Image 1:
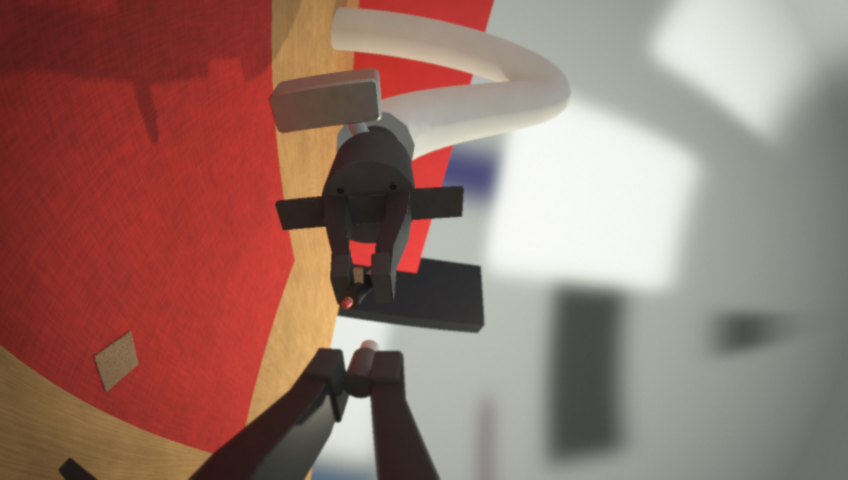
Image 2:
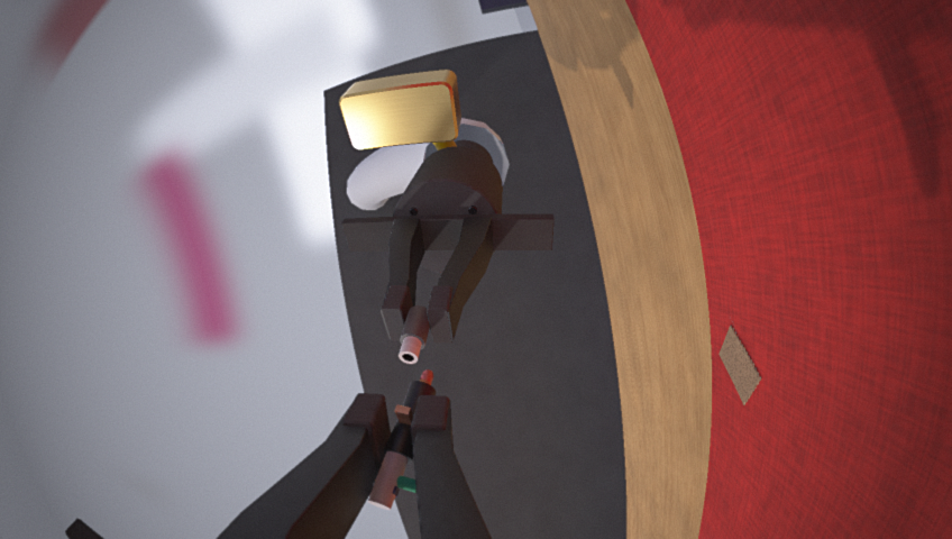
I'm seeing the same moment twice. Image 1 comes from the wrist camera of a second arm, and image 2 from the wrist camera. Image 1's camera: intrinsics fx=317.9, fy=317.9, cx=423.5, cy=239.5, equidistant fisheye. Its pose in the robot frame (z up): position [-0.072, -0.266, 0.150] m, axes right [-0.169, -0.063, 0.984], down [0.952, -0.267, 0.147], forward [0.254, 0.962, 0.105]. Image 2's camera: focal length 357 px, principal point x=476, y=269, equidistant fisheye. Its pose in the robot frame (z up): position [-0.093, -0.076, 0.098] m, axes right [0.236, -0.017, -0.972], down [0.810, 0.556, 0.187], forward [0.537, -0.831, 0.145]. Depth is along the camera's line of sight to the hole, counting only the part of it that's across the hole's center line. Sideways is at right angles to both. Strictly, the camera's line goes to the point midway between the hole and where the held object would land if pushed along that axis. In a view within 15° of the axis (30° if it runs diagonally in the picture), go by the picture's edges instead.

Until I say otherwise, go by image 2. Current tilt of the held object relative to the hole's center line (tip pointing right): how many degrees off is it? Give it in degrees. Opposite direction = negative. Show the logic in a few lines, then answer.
Tip at x=429, y=371
30 mm back along its center line: x=398, y=453
If it were straight, that would be at x=411, y=455
The difference has a component of 12.5 px left
At about 3.6 px/mm, that's 12.5 / 3.6 = 3.5 mm
Its tail end leans asin(3.5 / 30) = 7° that way, so its tip points right
So: 7
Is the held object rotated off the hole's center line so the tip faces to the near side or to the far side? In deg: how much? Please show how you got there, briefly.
If it were straight, the held object would be seen about 55° from end-on
It's seen about 59° from end-on
Its tail end leans 59 - 55 = 4° to the far side, so its tip points to the near side
So: near side, 4°
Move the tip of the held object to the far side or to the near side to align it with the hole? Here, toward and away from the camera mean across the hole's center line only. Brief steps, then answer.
Image 2: tip at x=429, y=371, hole at x=408, y=357
Image 1: tip at x=343, y=305, hole at x=370, y=347
Let g be the gap along the axis, d the offset away from image 2's camera, and s the offset to the right in image 2
s ≈ 8.4 mm
In image 2 it looks 2.6 mm out along the axis: 0.8 g + 0.6 d - 0.02 s = 2.6
In image 1 it looks 13.1 mm out along the axis: 0.56 g - 0.65 d - 0.51 s = 13.1
Solving: g = 14.3 mm, d = -14.4 mm
So: far side
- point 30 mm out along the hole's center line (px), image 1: x=380, y=313
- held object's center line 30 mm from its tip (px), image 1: x=366, y=282
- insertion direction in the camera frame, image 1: [-0.01, 0.22, -0.97]
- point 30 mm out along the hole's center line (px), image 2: x=389, y=425
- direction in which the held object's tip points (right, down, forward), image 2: [0.22, -0.61, 0.76]
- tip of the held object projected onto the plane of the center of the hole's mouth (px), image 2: x=436, y=340
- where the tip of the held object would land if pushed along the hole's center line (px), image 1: x=334, y=321
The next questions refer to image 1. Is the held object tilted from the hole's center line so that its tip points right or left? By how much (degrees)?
left, 7°
